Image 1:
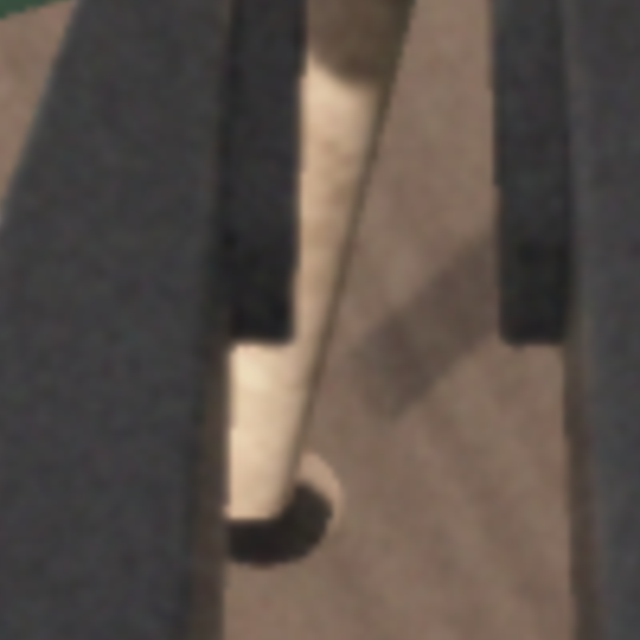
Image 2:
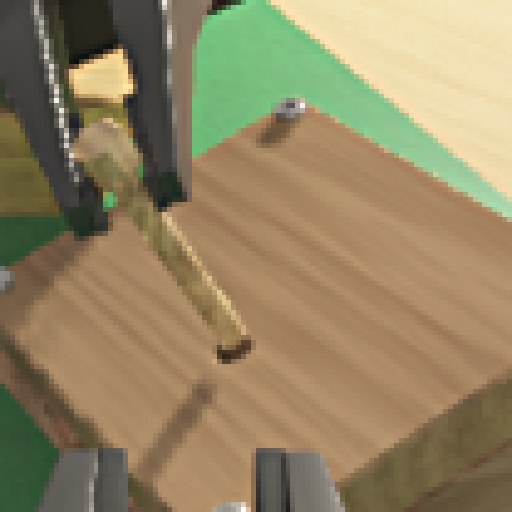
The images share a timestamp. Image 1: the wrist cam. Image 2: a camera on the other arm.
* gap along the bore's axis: 2.2 mm
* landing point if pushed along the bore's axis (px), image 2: (235, 346)
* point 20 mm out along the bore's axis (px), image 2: (200, 253)
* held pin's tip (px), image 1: (245, 481)
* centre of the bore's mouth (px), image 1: (265, 504)

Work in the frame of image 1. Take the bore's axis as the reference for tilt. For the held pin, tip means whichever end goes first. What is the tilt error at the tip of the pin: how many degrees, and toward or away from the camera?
3° toward the camera

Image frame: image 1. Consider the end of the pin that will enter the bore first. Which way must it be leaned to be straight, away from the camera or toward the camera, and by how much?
Away from the camera, 3°

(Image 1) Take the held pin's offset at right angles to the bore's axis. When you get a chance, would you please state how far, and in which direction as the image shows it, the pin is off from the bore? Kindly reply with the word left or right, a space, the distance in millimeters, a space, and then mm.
left 0.8 mm

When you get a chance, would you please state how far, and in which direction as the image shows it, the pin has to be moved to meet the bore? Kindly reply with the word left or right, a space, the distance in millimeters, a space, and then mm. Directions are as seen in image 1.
right 0.8 mm
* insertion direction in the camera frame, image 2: [0.27, 0.63, 0.73]

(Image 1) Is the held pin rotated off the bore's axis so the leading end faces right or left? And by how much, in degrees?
13° left

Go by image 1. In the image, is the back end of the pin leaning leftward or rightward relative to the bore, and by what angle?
Rightward, 13°
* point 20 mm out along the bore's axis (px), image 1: (230, 234)
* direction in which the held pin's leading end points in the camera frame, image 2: [0.45, 0.49, 0.74]
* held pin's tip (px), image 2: (232, 336)
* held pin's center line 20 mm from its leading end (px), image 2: (177, 257)
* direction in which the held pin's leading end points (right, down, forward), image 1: [-0.18, 0.78, 0.60]
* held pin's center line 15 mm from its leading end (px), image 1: (294, 263)
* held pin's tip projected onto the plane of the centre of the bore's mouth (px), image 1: (248, 507)
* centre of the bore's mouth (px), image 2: (231, 348)
